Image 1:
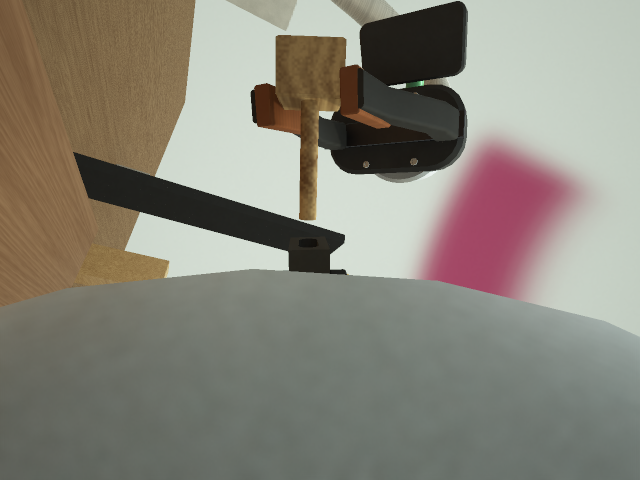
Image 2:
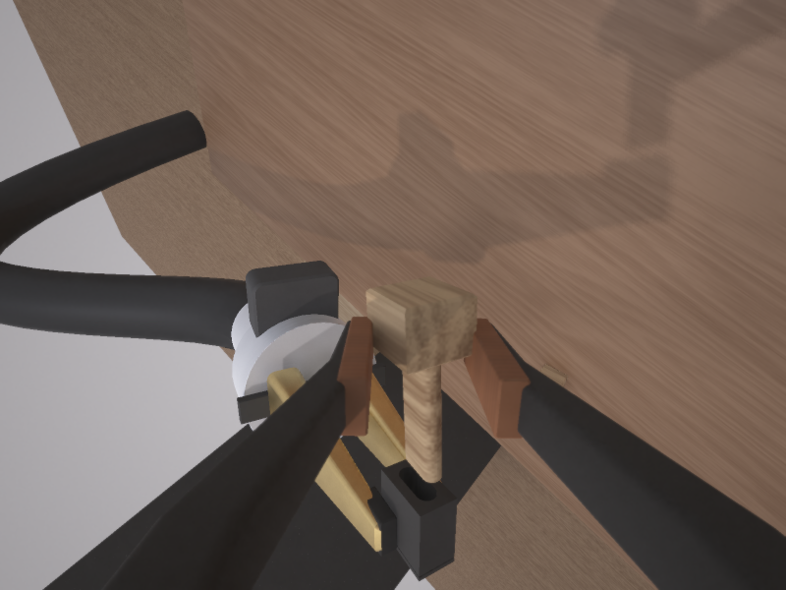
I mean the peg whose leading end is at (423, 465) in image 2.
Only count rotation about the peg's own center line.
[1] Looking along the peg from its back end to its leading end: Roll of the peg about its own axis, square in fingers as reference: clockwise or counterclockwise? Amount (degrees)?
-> 28° counterclockwise
